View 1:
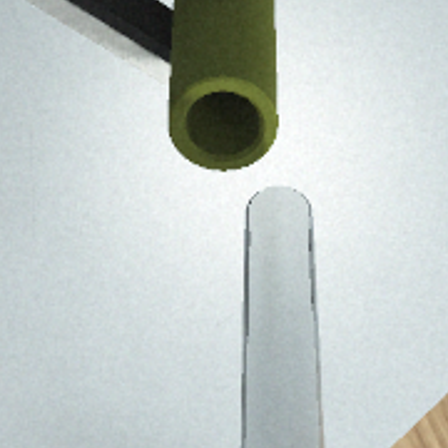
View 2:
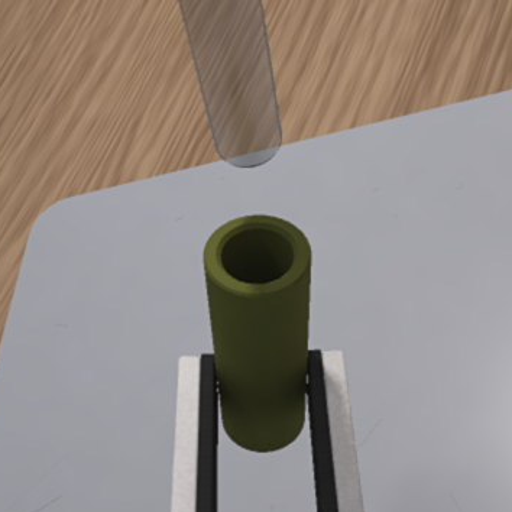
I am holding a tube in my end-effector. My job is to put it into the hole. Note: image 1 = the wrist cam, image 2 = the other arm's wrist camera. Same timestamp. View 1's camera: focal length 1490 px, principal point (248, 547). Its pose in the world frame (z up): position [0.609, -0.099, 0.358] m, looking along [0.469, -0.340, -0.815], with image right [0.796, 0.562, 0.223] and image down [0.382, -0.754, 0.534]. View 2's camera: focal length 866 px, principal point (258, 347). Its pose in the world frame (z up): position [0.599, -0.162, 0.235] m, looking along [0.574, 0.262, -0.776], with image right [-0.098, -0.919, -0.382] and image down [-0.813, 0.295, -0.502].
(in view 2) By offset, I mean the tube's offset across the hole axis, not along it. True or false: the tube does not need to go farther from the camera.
True

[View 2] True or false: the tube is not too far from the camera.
False

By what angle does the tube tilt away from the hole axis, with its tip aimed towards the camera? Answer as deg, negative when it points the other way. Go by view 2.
-6

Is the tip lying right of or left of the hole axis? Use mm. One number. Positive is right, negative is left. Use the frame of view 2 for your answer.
-1

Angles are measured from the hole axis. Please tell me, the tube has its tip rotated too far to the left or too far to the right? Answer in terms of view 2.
Too far to the right.
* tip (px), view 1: (278, 213)
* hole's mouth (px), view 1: (222, 126)
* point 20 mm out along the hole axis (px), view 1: (222, 209)
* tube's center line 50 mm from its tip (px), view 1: (282, 412)
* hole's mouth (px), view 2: (257, 252)
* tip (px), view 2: (249, 144)
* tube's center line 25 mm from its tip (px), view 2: (221, 7)
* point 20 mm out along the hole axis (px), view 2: (253, 155)
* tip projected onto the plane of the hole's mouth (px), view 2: (251, 203)
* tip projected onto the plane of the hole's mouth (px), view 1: (277, 162)
